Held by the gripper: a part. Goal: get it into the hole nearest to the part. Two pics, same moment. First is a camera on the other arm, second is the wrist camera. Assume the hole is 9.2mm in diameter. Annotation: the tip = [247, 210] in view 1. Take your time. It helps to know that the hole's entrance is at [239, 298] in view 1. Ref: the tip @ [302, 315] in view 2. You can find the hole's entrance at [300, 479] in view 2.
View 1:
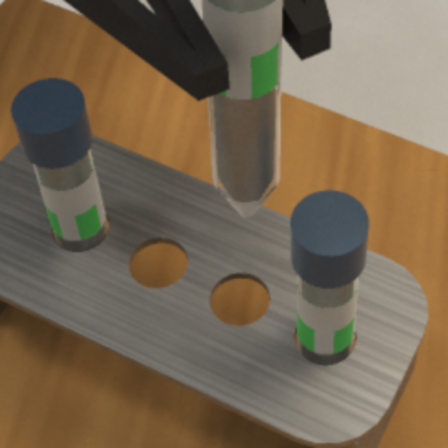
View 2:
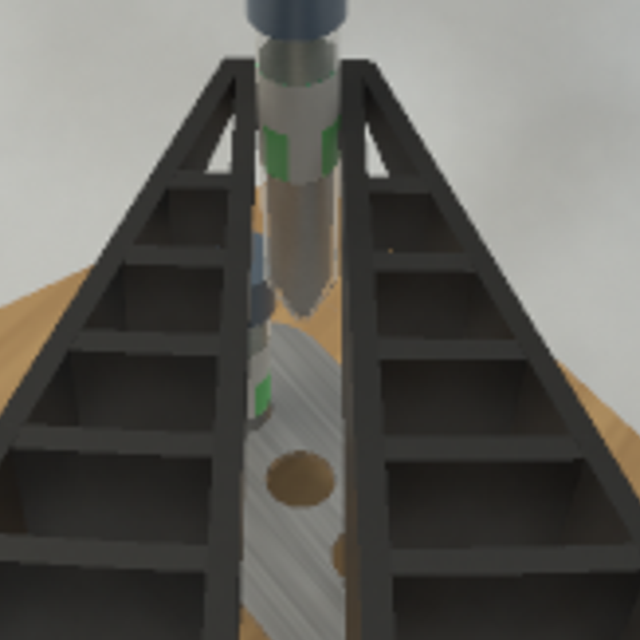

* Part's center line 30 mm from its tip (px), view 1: [243, 49]
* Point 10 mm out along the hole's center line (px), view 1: [237, 263]
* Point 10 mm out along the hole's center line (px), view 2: [302, 435]
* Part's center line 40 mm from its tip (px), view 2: [297, 56]
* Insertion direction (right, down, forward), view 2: [-0.01, 0.82, 0.58]
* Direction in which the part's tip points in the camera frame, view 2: [0.02, 0.81, 0.59]
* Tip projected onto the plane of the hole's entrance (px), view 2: [298, 453]
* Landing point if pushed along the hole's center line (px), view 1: [253, 319]
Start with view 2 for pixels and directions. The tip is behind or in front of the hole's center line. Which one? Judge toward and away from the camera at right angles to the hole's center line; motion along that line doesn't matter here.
Behind
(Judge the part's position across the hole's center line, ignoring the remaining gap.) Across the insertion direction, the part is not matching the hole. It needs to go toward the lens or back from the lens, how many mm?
Toward the lens, 4.1 mm.
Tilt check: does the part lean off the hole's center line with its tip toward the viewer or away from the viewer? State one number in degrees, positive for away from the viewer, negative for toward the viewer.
+1
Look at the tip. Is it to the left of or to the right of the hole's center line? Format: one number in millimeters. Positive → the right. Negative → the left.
-0.4
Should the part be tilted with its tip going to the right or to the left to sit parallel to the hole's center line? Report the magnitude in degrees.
Left, 2°
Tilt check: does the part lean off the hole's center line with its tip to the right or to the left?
Right
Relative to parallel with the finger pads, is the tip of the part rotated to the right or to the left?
Right
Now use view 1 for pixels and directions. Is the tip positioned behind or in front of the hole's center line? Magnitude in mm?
In front, 3.7 mm
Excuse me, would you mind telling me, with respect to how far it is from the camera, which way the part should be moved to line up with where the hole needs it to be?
Farther from the camera
